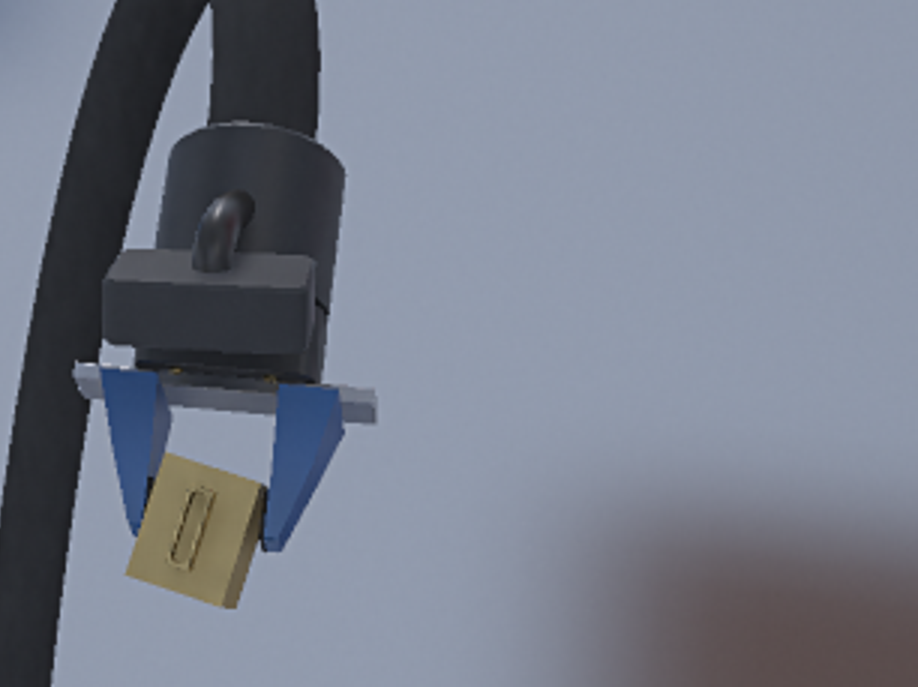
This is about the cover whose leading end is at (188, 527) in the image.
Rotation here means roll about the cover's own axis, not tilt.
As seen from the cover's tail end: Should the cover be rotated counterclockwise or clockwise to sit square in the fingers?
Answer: clockwise
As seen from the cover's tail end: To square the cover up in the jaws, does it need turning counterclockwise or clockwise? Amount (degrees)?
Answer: clockwise, 12 deg
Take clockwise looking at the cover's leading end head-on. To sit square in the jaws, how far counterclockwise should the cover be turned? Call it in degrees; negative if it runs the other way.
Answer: +12
